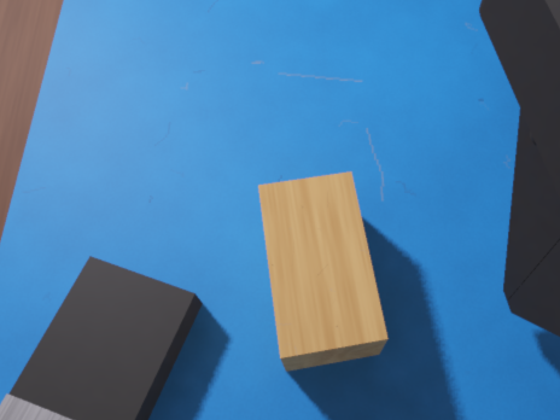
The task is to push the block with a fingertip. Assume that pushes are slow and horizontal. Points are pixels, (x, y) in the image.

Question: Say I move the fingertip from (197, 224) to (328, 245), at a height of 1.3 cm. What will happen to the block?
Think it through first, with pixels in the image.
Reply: In the image, it goes mostly right.
The center of mass is at (319, 270).
The push's line passes above the center of mass.
Pushing right, above the center of mass, turns it clockwise.
Answer: It slides, and turns clockwise by about 20° (seen from above).
